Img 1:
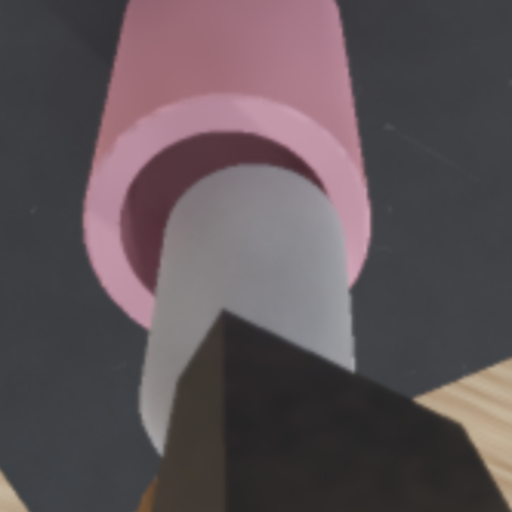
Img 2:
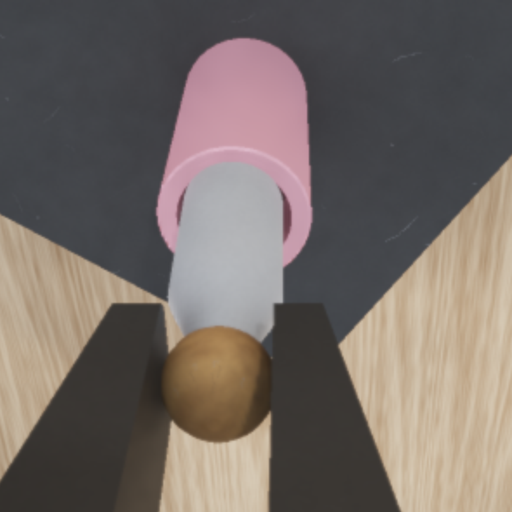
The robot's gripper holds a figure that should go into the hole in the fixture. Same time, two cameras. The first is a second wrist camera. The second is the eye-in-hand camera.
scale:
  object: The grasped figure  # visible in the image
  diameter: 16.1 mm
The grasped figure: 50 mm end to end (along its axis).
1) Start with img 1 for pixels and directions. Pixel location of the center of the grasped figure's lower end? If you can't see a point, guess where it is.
[255, 244]

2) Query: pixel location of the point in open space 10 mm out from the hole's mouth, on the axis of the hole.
[226, 283]

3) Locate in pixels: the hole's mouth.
[227, 229]

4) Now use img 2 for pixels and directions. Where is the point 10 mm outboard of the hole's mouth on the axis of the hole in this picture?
[231, 251]

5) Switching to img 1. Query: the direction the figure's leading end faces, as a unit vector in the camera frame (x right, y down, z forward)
[-0.02, -0.45, 0.89]

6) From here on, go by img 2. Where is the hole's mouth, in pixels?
[234, 218]

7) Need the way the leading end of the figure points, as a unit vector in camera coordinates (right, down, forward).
[-0.01, -0.61, 0.79]

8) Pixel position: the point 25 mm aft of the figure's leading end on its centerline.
[226, 296]

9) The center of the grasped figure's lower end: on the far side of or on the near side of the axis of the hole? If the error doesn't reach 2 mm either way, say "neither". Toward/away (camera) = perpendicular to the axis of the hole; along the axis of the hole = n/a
Near side

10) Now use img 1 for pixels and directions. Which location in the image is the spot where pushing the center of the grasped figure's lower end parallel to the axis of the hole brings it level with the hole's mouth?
[255, 243]

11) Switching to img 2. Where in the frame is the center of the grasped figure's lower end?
[233, 204]

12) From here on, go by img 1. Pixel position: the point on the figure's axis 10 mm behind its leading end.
[252, 299]

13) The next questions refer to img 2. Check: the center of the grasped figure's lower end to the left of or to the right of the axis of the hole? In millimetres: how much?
0.3 mm left

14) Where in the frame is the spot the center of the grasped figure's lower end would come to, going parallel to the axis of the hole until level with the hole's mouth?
[233, 203]

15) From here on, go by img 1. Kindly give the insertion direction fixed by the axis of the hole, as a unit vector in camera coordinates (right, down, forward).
[-0.05, -0.46, 0.89]
